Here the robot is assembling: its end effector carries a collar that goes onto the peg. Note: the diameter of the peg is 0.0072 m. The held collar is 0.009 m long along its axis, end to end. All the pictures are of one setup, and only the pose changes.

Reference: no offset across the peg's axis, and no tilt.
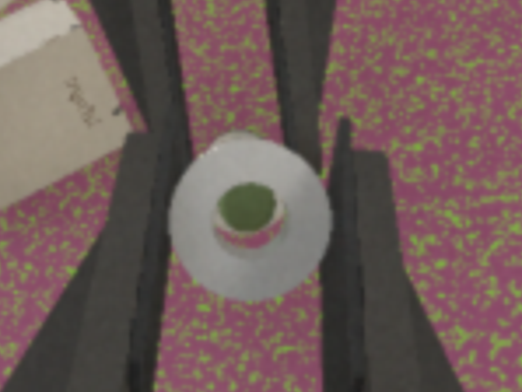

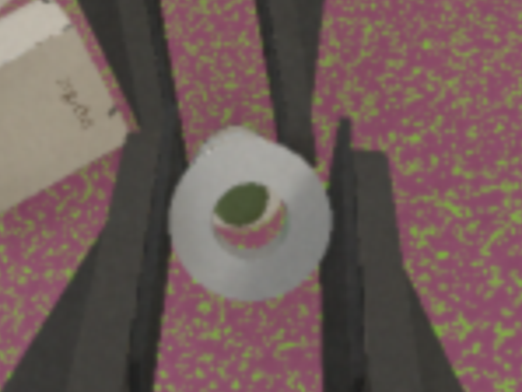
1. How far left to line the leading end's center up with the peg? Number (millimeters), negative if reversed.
1
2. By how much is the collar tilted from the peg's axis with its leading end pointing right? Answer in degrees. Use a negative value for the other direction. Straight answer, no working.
0
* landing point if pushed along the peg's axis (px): (247, 206)
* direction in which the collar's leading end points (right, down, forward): [-0.03, -0.09, 1.00]

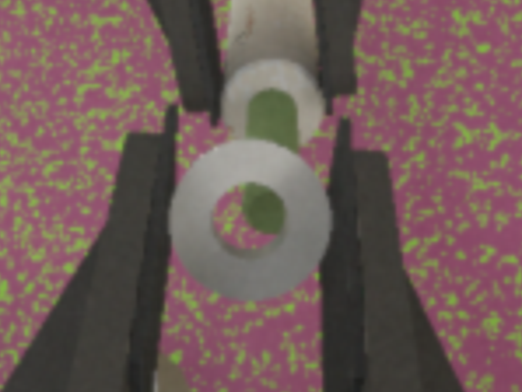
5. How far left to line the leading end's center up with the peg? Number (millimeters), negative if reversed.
-3
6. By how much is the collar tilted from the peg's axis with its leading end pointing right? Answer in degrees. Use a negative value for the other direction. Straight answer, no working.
-2
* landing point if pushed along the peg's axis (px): (249, 195)
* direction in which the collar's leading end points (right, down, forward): [-0.03, -0.09, 1.00]
